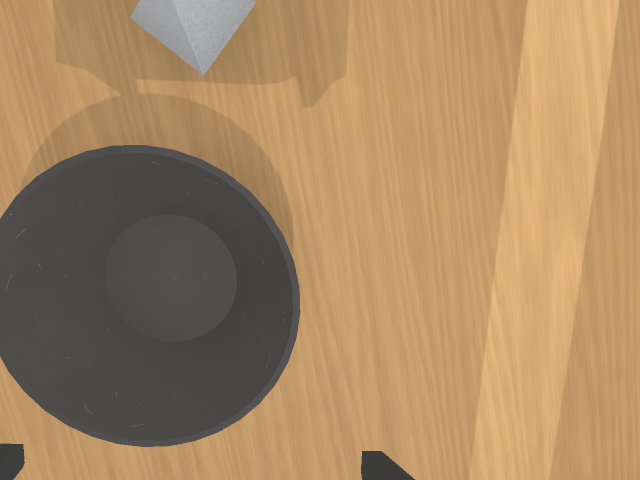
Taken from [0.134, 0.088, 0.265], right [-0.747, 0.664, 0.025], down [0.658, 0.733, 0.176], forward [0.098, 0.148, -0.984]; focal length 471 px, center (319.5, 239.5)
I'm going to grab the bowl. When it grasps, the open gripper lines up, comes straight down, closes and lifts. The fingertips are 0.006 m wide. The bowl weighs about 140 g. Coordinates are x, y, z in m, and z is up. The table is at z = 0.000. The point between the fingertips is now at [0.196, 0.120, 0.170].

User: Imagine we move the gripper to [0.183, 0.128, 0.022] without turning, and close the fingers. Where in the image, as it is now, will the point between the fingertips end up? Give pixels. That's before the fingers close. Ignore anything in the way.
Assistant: [290, 277]

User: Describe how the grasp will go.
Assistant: It swings in the fingers, since they grip too far from its center of mass.
